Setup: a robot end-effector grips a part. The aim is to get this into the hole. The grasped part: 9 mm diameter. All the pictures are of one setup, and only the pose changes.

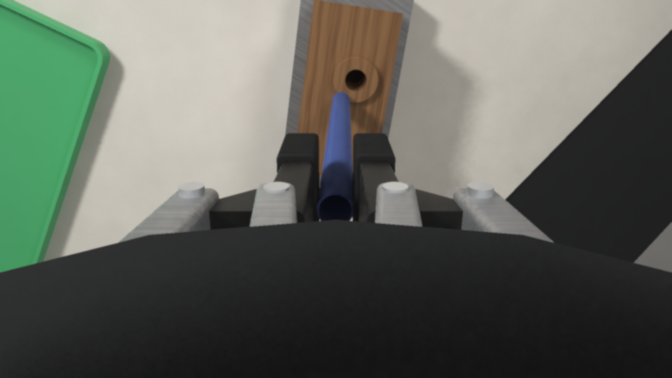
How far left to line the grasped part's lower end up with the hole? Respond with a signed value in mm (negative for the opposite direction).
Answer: -7

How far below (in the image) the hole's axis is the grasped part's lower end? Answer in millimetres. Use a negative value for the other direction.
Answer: 10

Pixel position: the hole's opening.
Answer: [355, 80]

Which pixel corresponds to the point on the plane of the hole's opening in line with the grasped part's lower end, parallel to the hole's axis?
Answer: [341, 100]

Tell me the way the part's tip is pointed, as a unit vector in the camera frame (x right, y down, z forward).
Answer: [0.02, -0.34, 0.94]

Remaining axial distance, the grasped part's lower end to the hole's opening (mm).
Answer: Hard to tell from nearly end-on: probably 0 to 25 mm. A look from the side would settle it.

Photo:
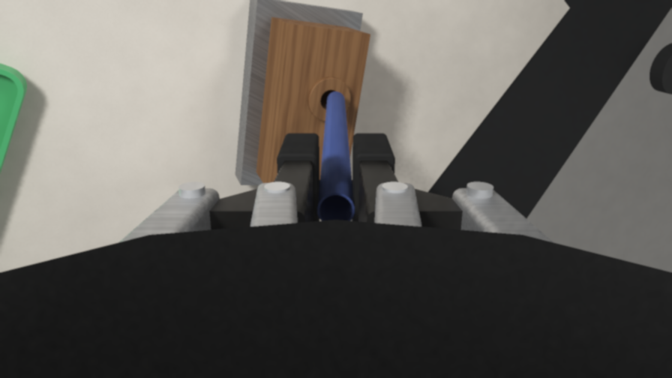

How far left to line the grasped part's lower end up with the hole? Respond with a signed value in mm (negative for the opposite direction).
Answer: 1

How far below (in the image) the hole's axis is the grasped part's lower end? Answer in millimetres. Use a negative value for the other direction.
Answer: -1

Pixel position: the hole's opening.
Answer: [330, 100]

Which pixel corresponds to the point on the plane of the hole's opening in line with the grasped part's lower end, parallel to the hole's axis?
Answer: [332, 97]

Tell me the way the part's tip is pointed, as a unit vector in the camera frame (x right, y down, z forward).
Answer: [0.00, -0.34, 0.94]

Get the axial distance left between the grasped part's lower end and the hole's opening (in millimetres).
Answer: 6 mm

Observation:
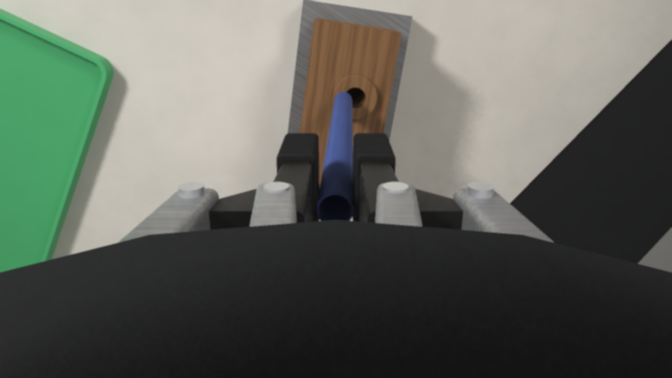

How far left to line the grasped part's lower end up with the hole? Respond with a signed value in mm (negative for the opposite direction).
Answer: -6

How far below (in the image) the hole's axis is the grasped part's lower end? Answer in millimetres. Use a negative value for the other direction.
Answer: 1

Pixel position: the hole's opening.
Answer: [355, 97]

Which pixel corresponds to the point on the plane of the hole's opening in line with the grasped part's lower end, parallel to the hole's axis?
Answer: [343, 99]

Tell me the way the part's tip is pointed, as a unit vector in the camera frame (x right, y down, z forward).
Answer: [0.03, -0.34, 0.94]

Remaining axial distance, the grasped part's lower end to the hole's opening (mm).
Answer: Hard to tell from nearly end-on: probably 0 to 28 mm. A look from the side would settle it.

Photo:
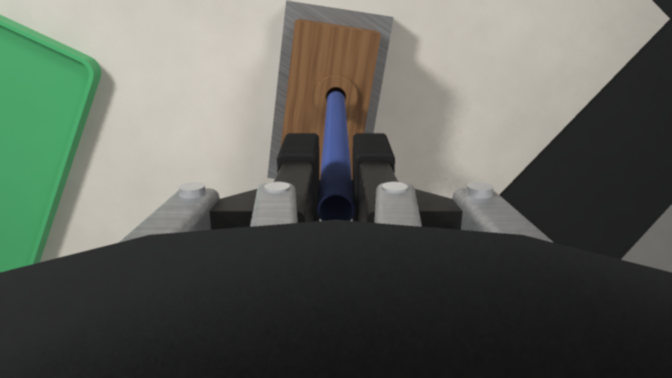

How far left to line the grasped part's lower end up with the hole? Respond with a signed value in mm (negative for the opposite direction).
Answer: 0

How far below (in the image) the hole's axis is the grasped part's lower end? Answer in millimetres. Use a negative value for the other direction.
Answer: 0

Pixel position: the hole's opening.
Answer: [335, 97]

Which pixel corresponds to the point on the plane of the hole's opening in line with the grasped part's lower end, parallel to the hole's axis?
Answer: [335, 97]

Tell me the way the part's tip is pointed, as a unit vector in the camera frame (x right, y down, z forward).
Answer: [0.00, -0.34, 0.94]

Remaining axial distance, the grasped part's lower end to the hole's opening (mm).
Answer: Hard to tell from nearly end-on: probably 4 to 33 mm. A look from the side would settle it.

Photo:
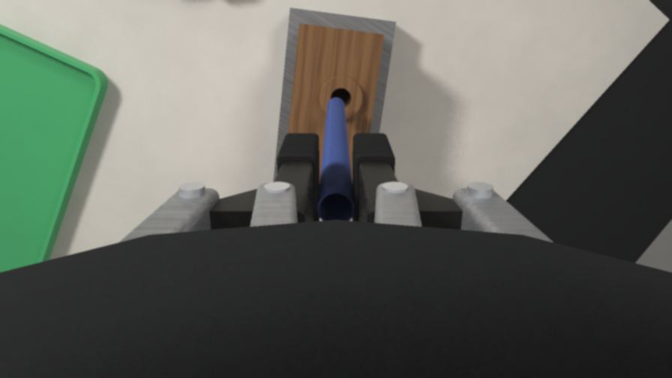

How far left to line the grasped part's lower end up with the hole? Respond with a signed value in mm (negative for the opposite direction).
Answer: -3

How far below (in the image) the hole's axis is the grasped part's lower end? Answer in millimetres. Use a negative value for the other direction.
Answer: 3

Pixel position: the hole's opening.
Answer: [340, 98]

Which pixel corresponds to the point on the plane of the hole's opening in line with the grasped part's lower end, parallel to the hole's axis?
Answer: [336, 104]

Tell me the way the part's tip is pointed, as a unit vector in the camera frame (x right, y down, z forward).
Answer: [0.00, -0.32, 0.95]

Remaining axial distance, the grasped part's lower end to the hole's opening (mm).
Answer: Hard to tell from nearly end-on: probably 5 to 34 mm. A look from the side would settle it.

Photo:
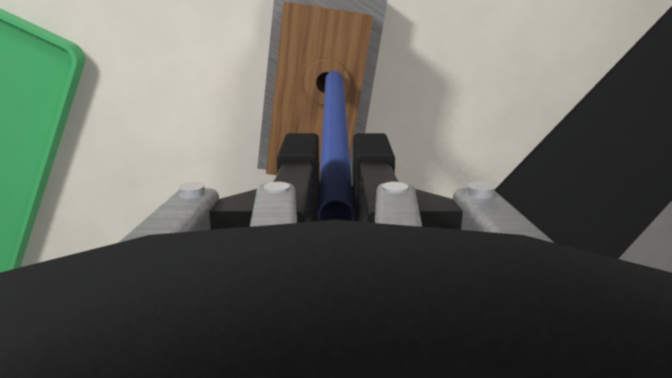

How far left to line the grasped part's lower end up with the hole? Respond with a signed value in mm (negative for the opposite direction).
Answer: 4

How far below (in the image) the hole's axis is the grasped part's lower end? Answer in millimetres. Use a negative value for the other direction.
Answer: -2

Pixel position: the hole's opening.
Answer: [326, 82]

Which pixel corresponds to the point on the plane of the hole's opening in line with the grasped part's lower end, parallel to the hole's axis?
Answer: [334, 79]

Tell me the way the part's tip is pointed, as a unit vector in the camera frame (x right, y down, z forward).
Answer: [-0.01, -0.41, 0.91]

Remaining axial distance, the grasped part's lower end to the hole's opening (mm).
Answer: Hard to tell from nearly end-on: probably 0 to 24 mm. A look from the side would settle it.

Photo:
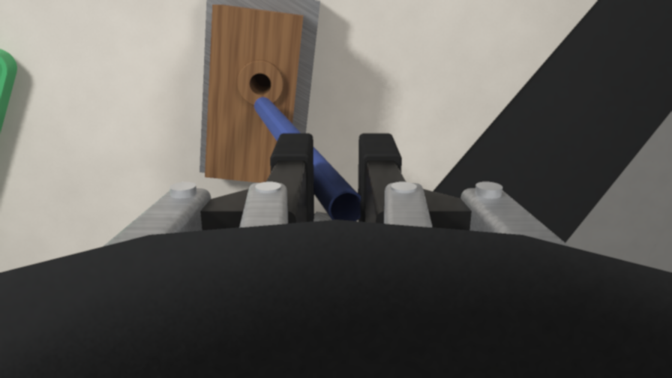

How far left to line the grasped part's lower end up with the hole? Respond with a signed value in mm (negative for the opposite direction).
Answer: 1

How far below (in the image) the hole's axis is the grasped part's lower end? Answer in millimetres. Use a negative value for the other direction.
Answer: 10

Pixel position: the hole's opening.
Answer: [260, 84]

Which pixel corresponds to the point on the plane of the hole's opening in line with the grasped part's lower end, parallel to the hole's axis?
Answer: [263, 104]

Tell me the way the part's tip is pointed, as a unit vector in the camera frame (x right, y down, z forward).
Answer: [-0.26, -0.31, 0.91]

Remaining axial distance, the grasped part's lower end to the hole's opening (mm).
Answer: Hard to tell from nearly end-on: probably 1 to 29 mm. A look from the side would settle it.

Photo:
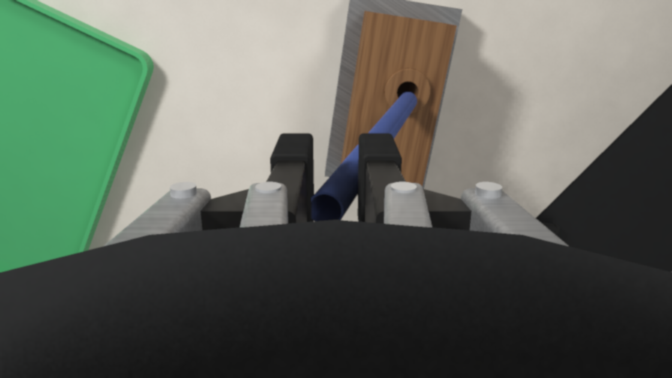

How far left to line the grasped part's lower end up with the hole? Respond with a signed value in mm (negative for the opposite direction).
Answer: 0

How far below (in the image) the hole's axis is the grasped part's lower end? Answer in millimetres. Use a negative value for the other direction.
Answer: 4

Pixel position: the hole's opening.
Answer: [407, 92]

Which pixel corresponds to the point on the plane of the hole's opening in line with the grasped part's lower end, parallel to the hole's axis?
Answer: [407, 99]

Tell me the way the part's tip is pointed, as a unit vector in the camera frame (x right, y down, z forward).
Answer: [0.26, -0.33, 0.91]

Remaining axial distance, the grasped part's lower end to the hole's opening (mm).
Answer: Hard to tell from nearly end-on: probably 0 to 27 mm. A look from the side would settle it.
